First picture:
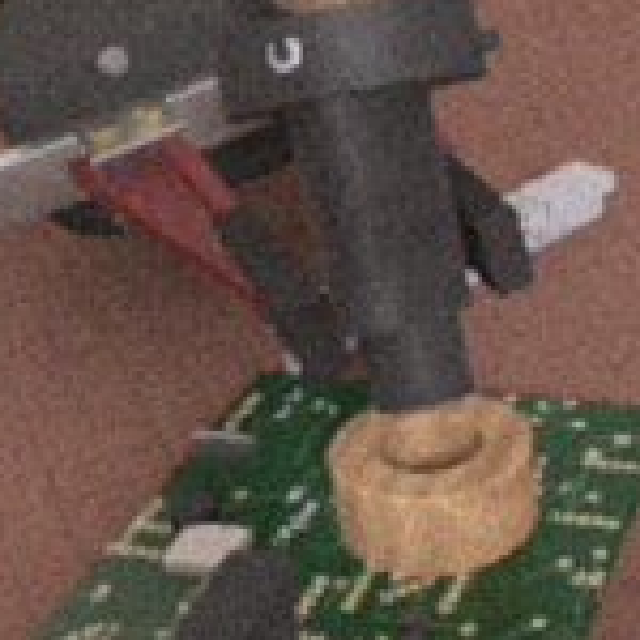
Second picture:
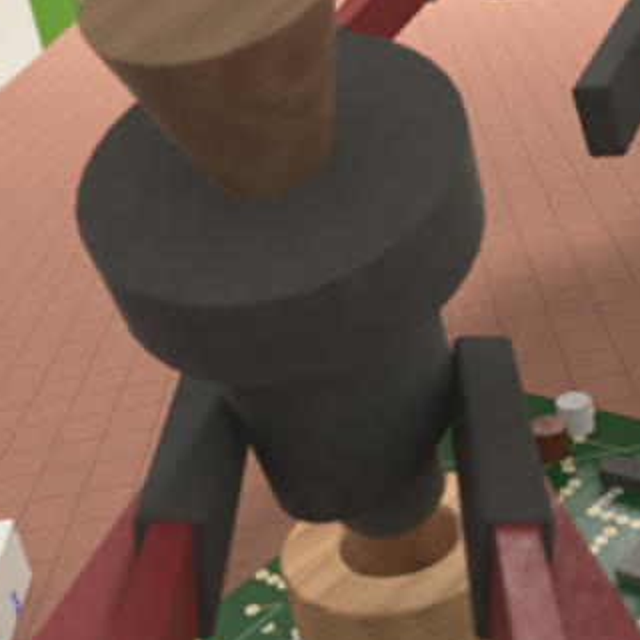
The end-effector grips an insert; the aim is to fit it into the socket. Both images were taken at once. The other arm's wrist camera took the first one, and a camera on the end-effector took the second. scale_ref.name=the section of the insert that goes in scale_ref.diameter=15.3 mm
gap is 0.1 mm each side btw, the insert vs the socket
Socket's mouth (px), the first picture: [430, 442]
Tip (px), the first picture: [425, 401]
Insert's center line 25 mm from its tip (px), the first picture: [388, 234]
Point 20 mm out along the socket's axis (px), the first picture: [415, 325]
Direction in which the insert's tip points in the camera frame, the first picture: [0.19, 0.97, 0.18]
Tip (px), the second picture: [387, 486]
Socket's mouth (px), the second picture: [398, 536]
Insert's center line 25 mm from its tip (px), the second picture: [342, 360]
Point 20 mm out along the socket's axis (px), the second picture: [368, 397]
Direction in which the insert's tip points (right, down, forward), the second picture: [0.21, 0.71, 0.67]
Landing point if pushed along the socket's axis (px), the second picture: [398, 536]
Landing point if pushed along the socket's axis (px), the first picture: [430, 442]
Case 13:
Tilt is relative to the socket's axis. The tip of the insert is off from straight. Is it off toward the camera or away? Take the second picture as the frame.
away
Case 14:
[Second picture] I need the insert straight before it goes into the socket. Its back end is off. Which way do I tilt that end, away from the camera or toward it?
Away from the camera.
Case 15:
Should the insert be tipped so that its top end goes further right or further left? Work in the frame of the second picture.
right
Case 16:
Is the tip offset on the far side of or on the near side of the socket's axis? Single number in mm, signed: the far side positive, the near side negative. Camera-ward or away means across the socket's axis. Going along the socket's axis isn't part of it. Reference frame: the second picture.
0.1
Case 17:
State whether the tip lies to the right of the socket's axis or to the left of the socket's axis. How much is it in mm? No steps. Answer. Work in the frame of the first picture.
0.0 mm
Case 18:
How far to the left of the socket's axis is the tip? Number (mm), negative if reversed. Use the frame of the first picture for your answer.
0.0
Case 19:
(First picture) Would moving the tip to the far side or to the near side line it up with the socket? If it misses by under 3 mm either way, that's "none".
none
